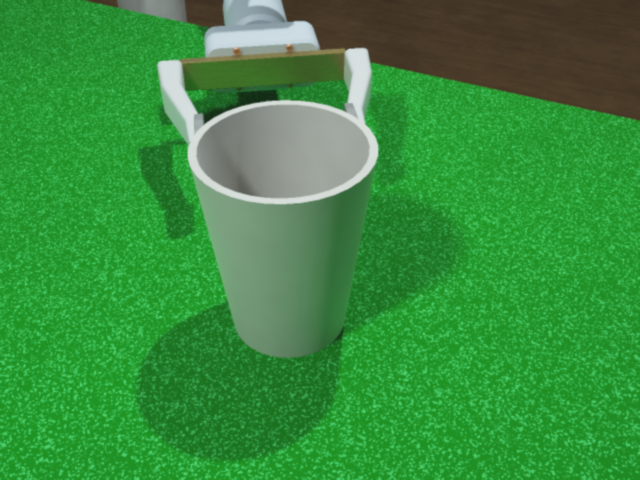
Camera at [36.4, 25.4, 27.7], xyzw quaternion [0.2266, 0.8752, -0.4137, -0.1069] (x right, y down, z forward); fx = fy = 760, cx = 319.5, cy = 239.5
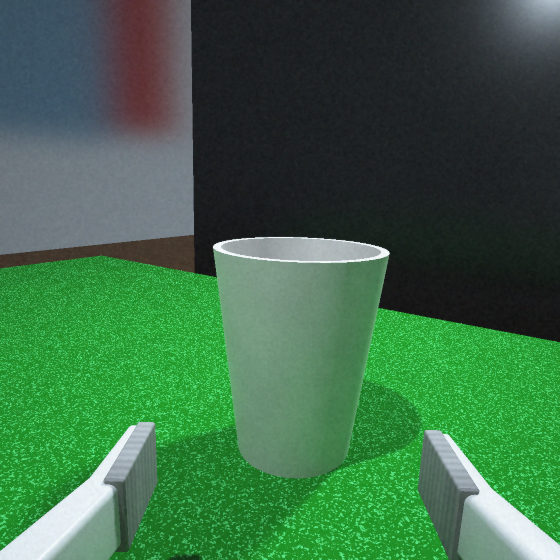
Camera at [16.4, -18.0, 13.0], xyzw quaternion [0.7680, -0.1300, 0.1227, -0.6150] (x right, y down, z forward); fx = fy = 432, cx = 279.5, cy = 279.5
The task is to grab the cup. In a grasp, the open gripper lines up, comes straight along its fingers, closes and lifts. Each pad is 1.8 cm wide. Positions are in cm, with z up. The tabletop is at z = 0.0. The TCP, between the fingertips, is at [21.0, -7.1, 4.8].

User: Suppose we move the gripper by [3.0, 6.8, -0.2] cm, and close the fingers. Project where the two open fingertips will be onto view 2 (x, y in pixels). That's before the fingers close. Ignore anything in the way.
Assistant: [209, 362] and [380, 366]

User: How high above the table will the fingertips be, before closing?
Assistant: 4.7 cm

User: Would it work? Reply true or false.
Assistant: true

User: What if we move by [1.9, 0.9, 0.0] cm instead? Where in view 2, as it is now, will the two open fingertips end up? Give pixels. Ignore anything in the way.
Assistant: [213, 427] and [450, 433]

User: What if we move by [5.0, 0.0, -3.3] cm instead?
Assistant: [301, 507] and [524, 514]

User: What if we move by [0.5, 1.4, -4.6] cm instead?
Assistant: [171, 540] and [393, 546]

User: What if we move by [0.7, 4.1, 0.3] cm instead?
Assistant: [166, 383] and [369, 389]
